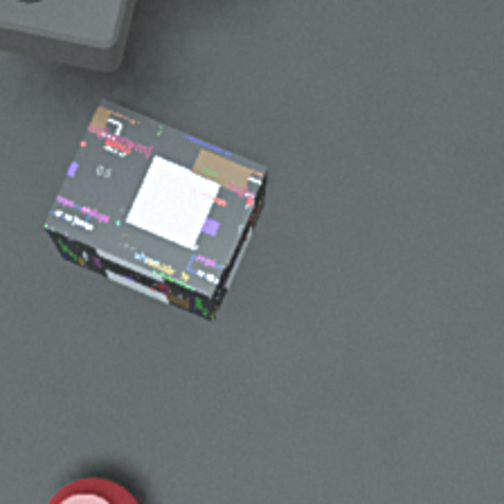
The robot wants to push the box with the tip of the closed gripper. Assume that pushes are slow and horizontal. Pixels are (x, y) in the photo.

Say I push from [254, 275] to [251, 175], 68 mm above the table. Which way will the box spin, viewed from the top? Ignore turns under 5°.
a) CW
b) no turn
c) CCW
c
